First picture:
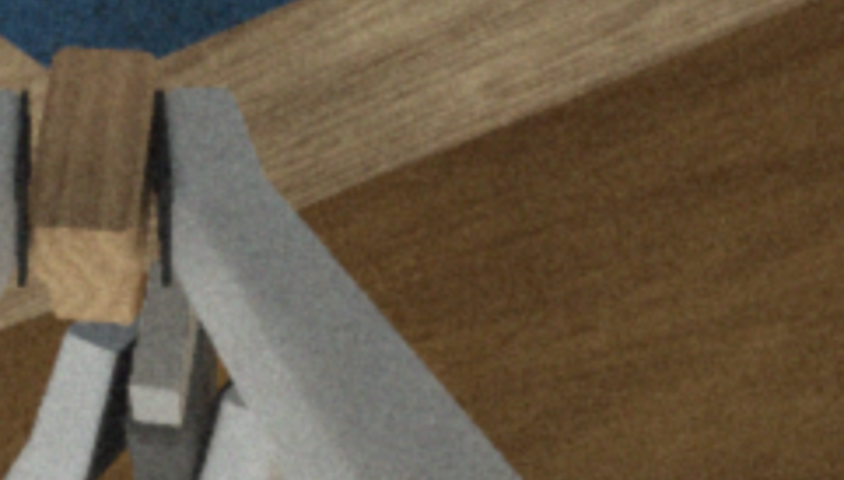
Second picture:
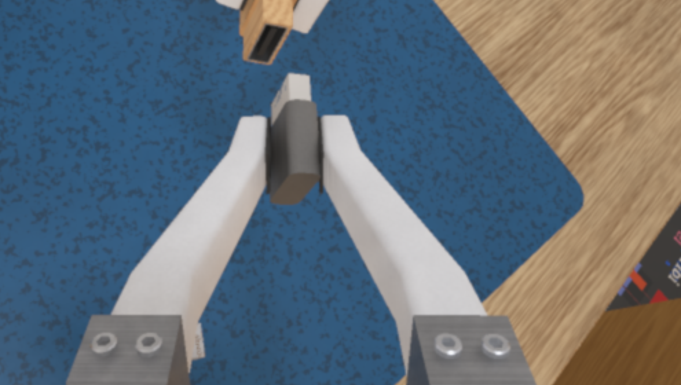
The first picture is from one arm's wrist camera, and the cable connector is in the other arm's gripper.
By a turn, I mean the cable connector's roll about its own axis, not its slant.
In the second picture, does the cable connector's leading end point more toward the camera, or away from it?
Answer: away
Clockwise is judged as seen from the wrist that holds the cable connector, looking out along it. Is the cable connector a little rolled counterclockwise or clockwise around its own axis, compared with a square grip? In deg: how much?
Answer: clockwise, 17.3°
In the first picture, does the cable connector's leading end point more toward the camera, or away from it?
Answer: toward
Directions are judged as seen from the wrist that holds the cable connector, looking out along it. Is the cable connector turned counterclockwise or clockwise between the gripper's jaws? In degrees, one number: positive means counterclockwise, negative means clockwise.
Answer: -17.3
